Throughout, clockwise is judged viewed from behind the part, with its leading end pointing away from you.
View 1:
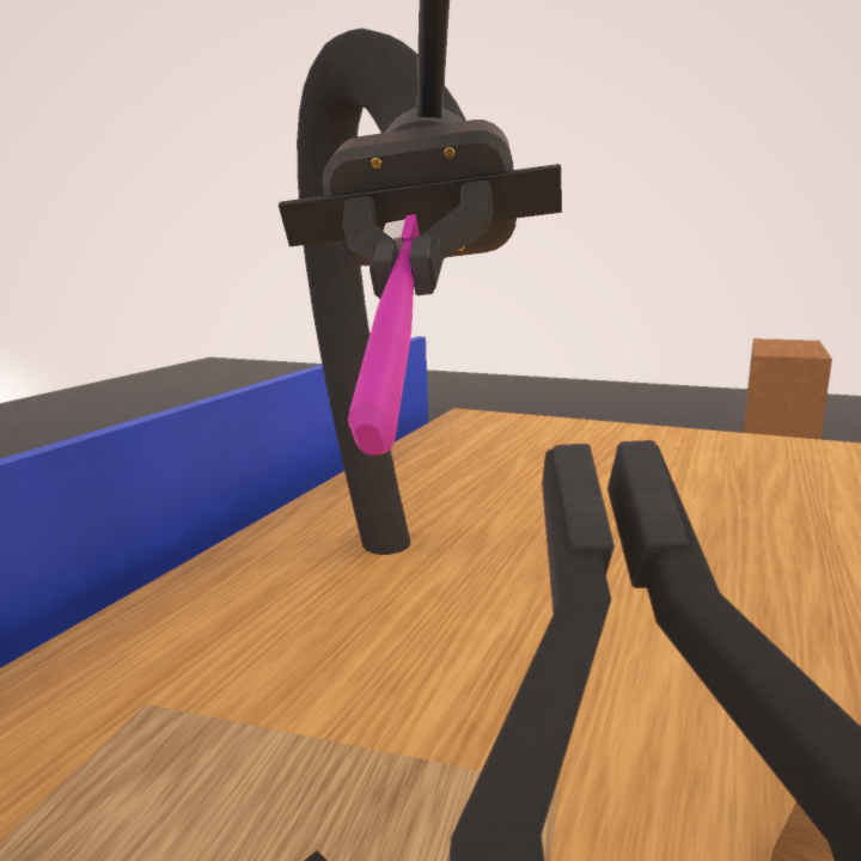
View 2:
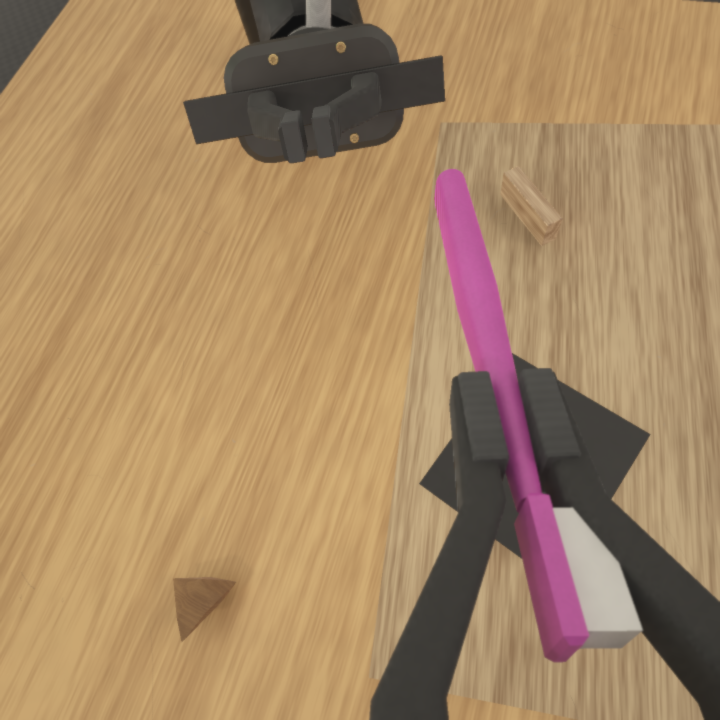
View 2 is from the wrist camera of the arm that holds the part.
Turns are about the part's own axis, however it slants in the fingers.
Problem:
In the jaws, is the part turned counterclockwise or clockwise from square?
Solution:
clockwise
